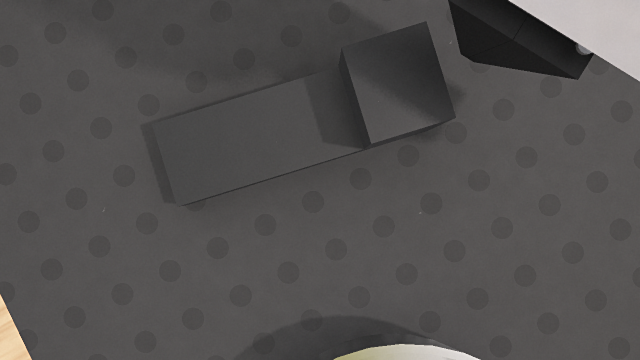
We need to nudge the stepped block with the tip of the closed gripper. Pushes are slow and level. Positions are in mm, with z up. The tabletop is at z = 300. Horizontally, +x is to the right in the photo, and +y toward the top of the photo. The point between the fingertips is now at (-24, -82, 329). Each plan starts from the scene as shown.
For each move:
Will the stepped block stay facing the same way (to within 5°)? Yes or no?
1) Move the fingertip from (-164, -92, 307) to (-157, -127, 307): No
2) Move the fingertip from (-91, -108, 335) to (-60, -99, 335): Yes
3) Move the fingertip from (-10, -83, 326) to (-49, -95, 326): Yes
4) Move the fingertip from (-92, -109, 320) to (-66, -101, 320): Yes
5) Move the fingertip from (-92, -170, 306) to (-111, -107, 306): No
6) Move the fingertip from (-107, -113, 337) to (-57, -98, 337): Yes
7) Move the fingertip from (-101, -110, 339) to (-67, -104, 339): Yes
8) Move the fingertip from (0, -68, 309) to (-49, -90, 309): Yes
